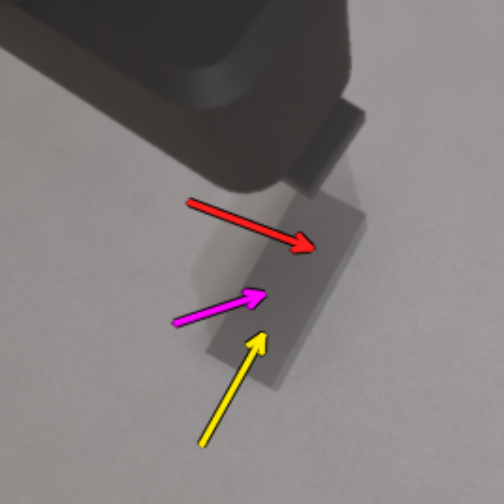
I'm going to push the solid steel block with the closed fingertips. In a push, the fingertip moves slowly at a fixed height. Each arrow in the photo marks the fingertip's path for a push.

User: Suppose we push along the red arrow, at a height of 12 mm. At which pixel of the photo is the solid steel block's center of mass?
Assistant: [290, 287]

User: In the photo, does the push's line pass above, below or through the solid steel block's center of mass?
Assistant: Above it

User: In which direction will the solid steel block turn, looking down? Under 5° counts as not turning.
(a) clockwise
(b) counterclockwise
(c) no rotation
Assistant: a
